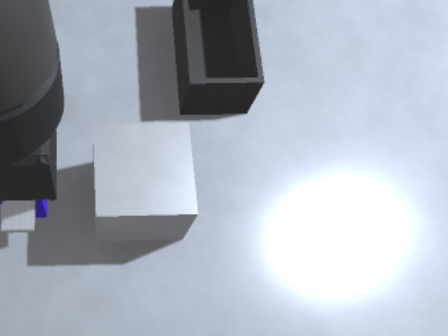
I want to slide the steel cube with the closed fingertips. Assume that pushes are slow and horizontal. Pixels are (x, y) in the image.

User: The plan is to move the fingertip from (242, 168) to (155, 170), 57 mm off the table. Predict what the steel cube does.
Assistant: It slides along with almost no turn.

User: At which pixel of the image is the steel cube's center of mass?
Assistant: (139, 185)
